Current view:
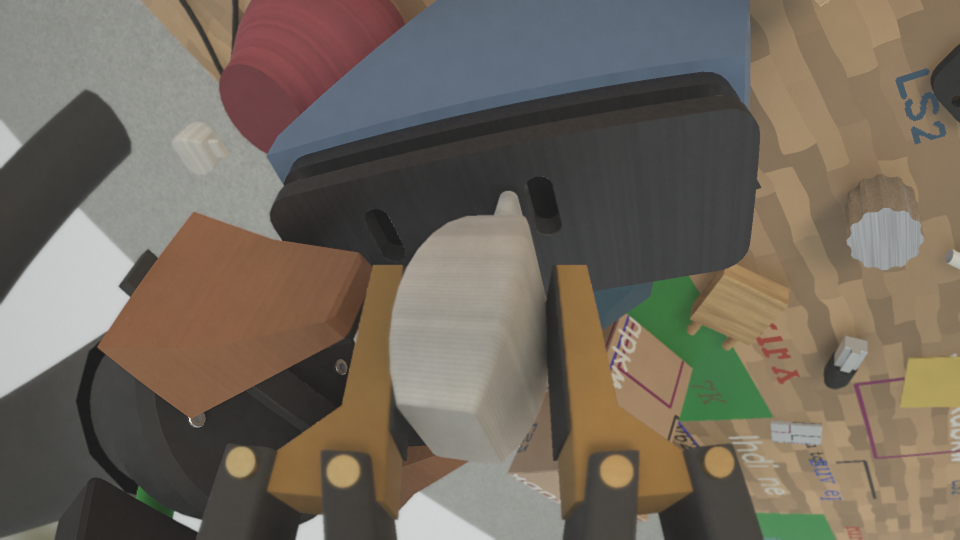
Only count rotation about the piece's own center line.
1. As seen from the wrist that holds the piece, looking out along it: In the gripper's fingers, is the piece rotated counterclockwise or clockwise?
counterclockwise
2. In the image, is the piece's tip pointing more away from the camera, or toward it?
away
